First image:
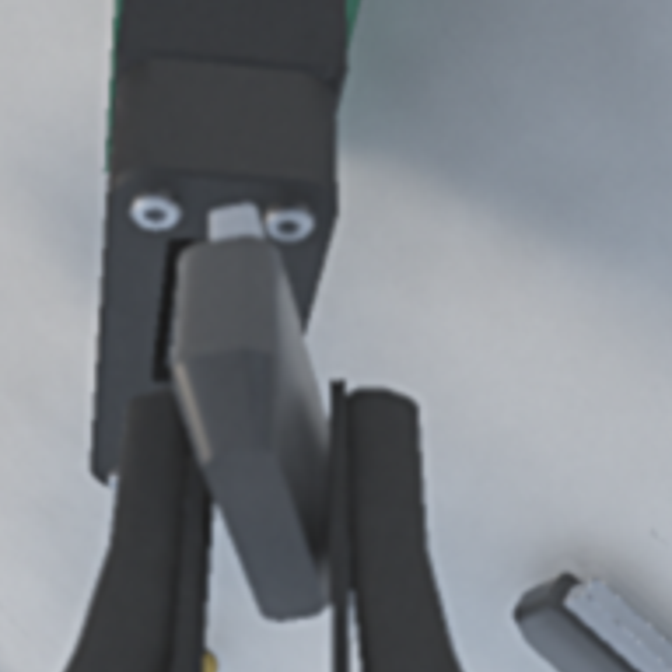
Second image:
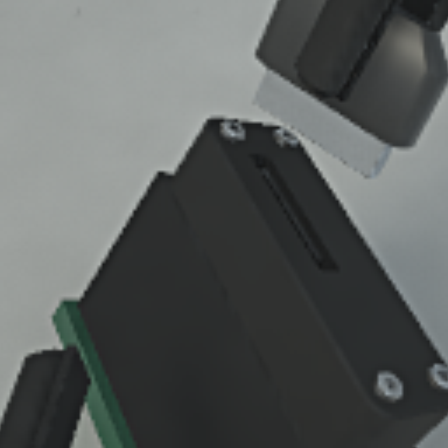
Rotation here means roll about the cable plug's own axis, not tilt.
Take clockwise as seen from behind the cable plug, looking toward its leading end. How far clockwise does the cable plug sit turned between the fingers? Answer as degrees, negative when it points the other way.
-10.5
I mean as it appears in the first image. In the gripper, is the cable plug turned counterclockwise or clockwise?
Counterclockwise
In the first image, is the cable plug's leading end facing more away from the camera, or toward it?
Away
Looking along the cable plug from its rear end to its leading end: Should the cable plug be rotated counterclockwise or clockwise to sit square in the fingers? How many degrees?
Clockwise, 10.5°
